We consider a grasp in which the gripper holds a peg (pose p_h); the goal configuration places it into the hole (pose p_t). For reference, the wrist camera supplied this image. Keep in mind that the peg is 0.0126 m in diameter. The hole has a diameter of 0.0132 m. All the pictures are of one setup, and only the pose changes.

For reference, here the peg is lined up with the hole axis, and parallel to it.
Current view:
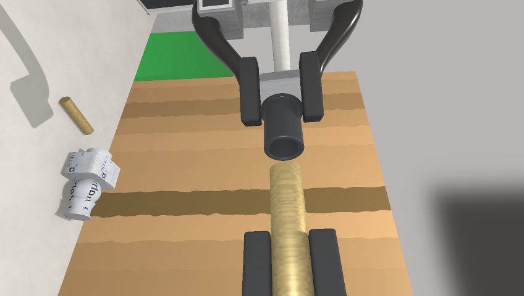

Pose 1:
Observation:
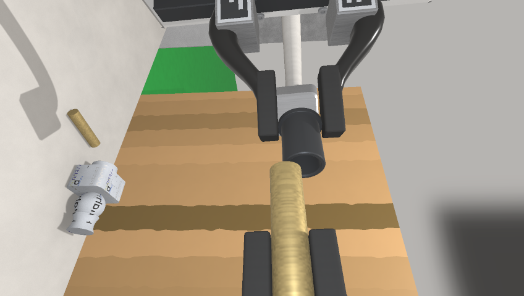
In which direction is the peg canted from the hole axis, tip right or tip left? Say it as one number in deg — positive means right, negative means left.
0
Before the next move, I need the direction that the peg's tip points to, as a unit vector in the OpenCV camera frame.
[0.00, -0.78, 0.62]

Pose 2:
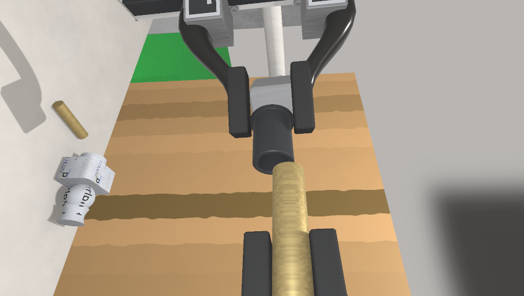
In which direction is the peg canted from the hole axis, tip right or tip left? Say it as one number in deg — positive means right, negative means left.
2
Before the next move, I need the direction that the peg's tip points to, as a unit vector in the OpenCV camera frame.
[0.03, -0.77, 0.64]

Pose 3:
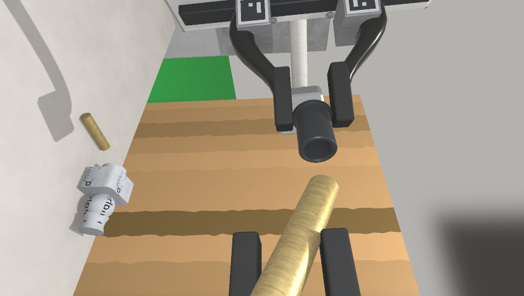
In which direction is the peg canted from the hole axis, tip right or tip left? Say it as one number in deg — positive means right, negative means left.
21
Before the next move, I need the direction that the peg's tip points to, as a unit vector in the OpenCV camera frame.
[0.43, -0.51, 0.75]

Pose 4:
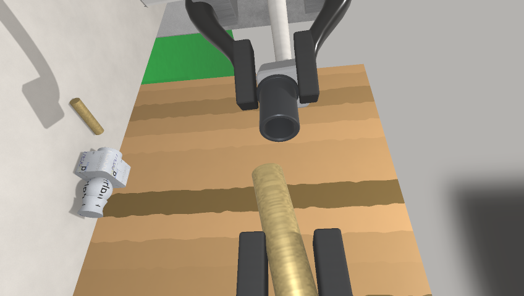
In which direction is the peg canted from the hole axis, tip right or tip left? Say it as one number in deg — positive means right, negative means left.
-11
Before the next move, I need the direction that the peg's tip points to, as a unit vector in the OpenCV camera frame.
[-0.18, -0.75, 0.64]

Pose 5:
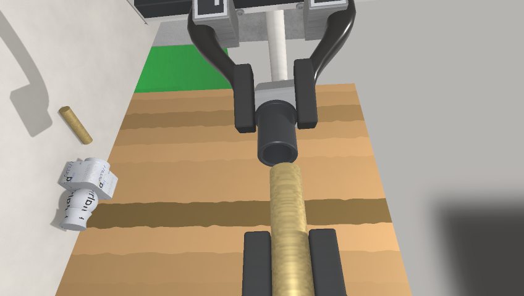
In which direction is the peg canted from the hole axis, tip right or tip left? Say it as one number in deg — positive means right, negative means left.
0
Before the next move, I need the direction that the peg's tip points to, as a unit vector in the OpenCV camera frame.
[0.00, -0.75, 0.66]

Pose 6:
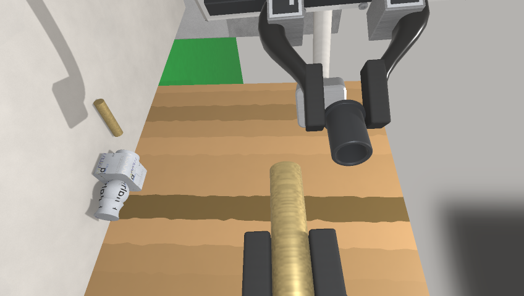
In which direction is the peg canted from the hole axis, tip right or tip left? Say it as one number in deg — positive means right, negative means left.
-2
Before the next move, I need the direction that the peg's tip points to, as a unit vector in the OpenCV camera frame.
[0.00, -0.78, 0.62]

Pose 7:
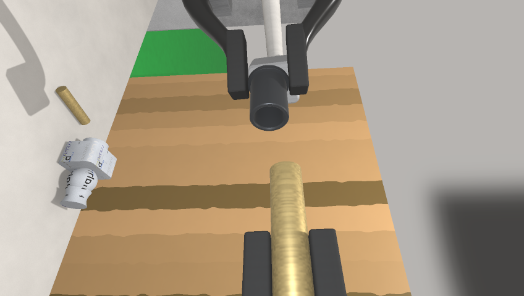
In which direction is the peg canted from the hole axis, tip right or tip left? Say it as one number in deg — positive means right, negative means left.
0
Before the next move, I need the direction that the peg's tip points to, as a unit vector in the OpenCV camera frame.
[0.00, -0.78, 0.62]
